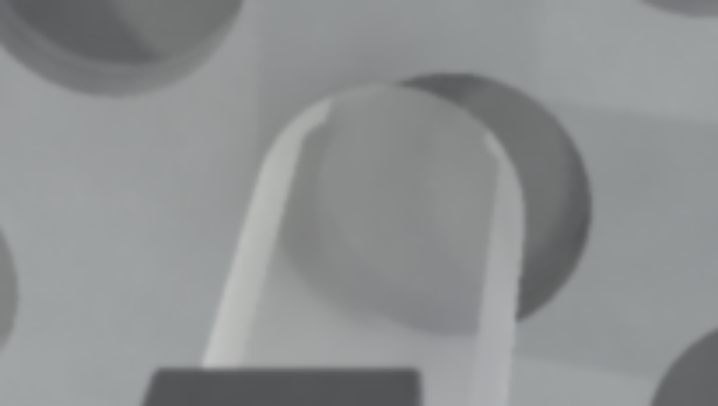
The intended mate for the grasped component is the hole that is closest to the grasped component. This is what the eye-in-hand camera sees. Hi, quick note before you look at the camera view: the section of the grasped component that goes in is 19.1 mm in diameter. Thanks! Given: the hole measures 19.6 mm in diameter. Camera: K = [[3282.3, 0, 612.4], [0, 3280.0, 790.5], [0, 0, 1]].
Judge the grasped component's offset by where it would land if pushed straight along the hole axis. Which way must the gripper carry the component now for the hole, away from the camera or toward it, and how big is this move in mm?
Toward the camera, 1 mm.
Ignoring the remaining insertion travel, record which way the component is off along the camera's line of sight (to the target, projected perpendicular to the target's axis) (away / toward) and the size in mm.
Away, 1 mm
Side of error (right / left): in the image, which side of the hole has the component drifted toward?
Left
